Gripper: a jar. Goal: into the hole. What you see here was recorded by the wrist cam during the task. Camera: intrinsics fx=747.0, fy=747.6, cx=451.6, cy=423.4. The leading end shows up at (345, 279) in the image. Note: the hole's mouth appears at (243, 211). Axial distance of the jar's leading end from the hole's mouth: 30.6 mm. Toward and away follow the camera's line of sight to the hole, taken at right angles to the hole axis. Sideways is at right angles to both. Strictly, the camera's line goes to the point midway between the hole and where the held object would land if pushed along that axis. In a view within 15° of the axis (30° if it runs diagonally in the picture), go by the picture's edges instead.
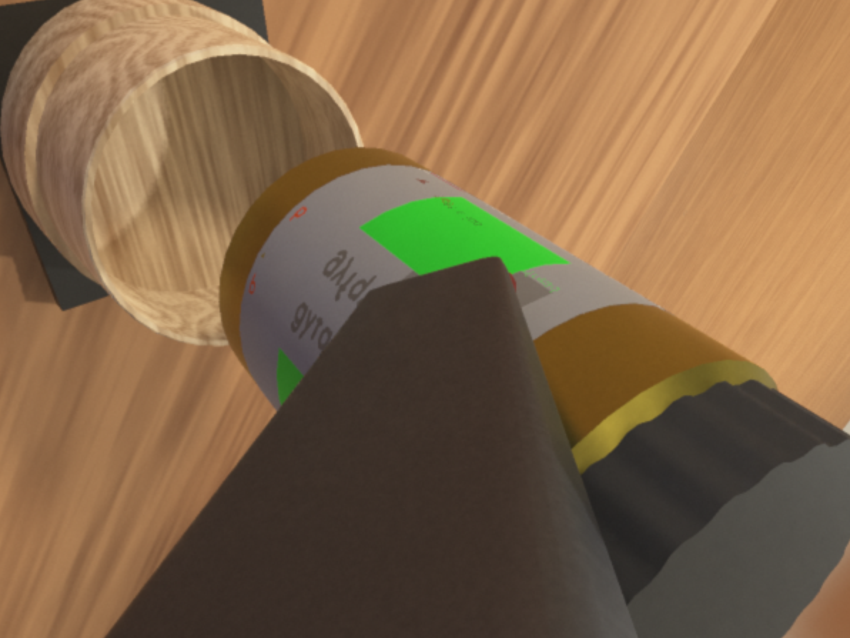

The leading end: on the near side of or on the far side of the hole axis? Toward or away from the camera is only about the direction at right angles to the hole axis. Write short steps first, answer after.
Leading end at (345, 279), hole at (243, 211)
Gap along the axis ≈ 30.6 mm
Pushed straight in, it lands at (267, 221)
Its miss has a component of 26.4 px to the far side
Scale that way ≈ 4.17 px/mm
Offset = 26.4 / 4.17 = 6.3 mm
So: Far side

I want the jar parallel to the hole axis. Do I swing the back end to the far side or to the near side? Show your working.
If it were straight, the jar would be seen about 42° from end-on
It's seen about 37° from end-on
Its back end leans 42 - 37 = 5° to the near side, so its leading end points to the far side
So: Far side

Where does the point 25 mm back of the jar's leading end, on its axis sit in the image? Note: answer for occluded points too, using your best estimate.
(412, 339)

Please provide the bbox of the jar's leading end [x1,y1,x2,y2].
[226, 156, 446, 384]

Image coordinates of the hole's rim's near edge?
(119, 119)

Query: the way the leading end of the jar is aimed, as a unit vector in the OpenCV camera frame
[-0.55, -0.53, 0.64]

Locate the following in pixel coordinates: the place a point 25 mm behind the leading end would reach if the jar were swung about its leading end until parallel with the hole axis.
(424, 338)

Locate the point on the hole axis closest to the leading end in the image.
(320, 269)
